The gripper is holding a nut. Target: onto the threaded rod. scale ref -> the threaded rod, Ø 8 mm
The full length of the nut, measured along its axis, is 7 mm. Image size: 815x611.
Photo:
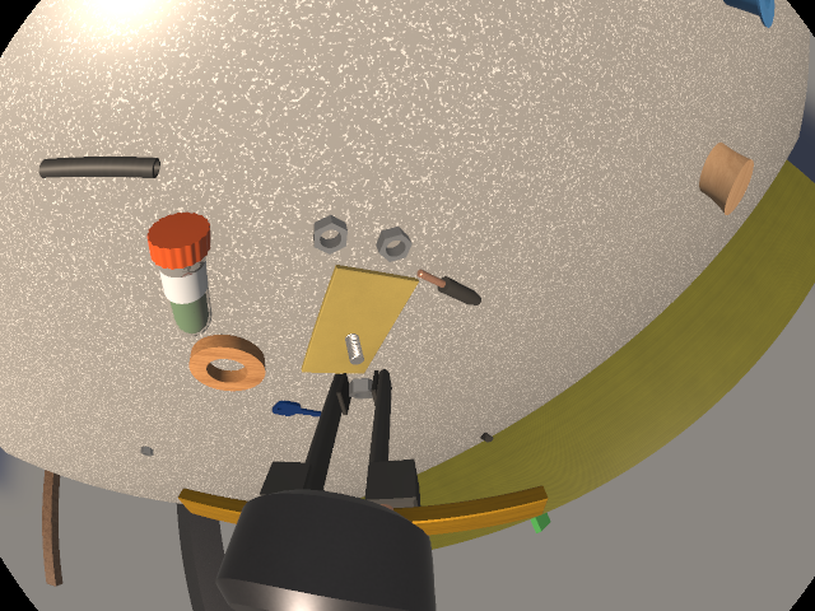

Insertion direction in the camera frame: [-0.30, -0.71, 0.63]
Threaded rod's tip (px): (357, 360)
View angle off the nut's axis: 71 degrees
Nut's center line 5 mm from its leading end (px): (362, 391)
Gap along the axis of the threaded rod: 12.8 mm
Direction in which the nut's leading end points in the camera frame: [-0.09, -0.83, 0.54]
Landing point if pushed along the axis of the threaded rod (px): (357, 361)

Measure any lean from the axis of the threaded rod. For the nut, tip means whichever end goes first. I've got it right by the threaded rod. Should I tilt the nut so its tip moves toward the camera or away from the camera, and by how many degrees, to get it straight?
Tip away from the camera, 9°

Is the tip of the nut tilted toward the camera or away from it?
toward

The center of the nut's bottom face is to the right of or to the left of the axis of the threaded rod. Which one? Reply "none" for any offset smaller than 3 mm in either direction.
none
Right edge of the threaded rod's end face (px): (364, 359)
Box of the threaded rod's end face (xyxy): [350, 356, 364, 365]
